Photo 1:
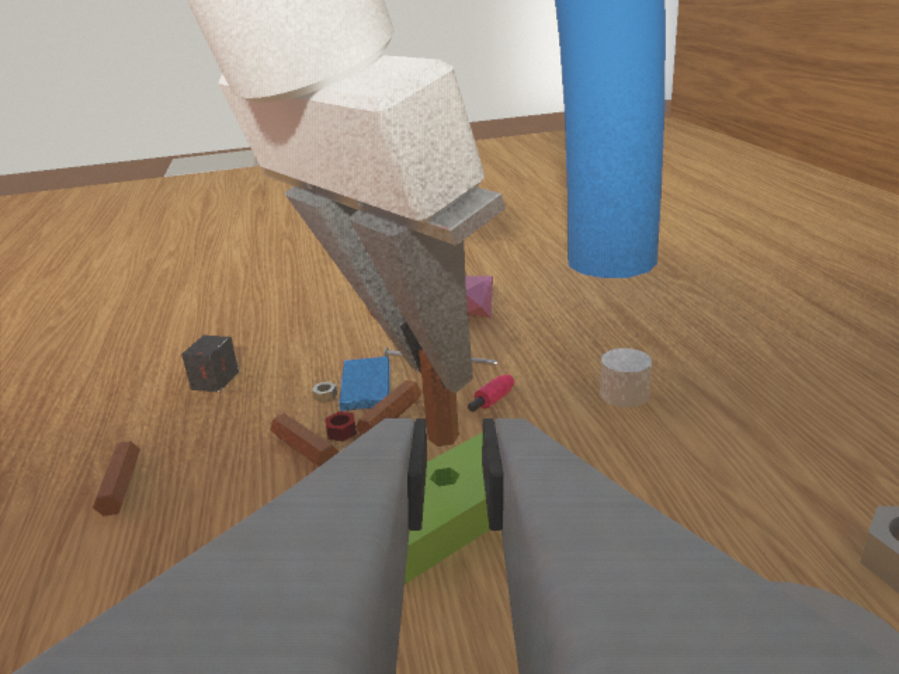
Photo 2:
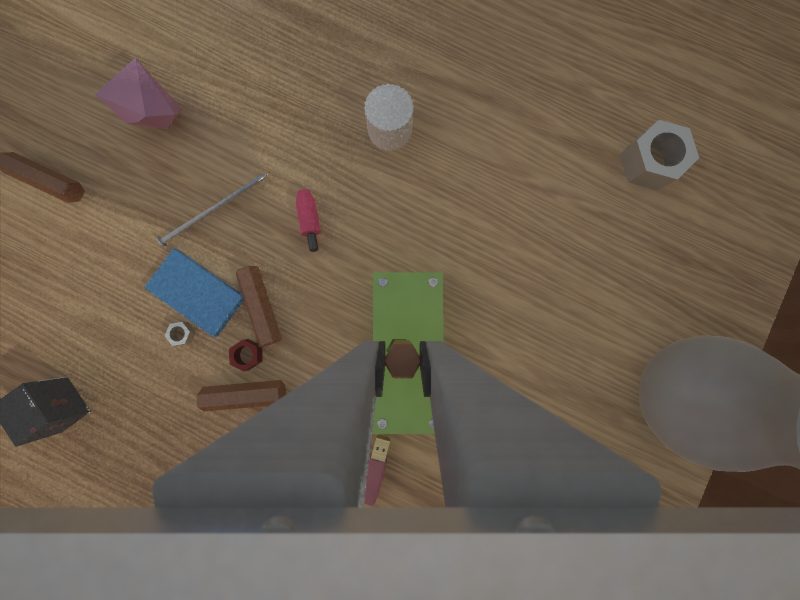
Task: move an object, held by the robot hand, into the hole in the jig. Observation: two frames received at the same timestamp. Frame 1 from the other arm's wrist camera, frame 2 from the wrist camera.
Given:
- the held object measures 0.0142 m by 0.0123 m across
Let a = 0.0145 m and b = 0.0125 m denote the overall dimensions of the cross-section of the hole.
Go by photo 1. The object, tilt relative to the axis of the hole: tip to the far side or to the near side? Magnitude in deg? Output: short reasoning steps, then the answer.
If it were straight, the object would be seen about 55° from end-on
It's seen about 55° from end-on
Its tail end leans 55 - 55 = 0°
Final answer: 0 deg
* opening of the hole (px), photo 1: (444,476)
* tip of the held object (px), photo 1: (443,438)
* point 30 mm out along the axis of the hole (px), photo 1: (440,422)
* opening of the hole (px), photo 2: (399,350)
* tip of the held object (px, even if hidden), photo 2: (402,352)
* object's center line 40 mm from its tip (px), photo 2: (402,359)
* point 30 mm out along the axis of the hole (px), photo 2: (399,354)
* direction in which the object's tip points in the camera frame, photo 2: [0.00, 0.08, 1.00]
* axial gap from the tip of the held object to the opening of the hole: 22.1 mm
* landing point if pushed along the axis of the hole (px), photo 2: (401,349)
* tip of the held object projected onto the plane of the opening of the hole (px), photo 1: (447,478)
